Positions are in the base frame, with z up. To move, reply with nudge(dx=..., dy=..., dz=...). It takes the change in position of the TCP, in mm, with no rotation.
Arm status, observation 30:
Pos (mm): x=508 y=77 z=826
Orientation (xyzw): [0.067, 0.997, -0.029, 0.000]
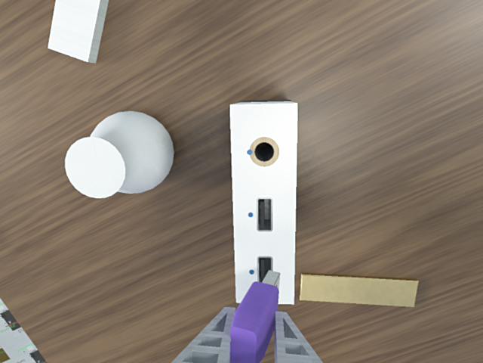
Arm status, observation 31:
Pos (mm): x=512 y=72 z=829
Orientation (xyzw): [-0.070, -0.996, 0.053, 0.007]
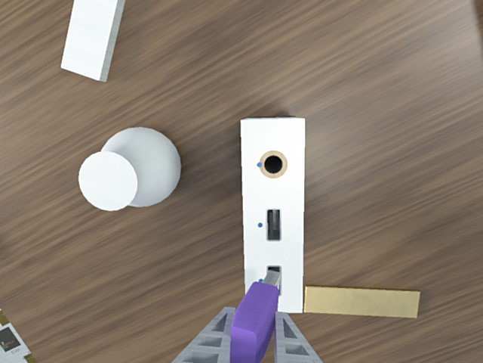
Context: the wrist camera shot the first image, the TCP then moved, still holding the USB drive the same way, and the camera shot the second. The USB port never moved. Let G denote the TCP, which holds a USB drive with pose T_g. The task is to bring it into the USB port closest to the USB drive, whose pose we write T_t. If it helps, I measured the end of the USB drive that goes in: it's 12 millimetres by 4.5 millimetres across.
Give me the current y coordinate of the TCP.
72

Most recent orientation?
[-0.070, -0.996, 0.053, 0.007]

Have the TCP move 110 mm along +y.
nudge(dx=0, dy=110, dz=0)

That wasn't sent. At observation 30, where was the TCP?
x=508 y=77 z=826
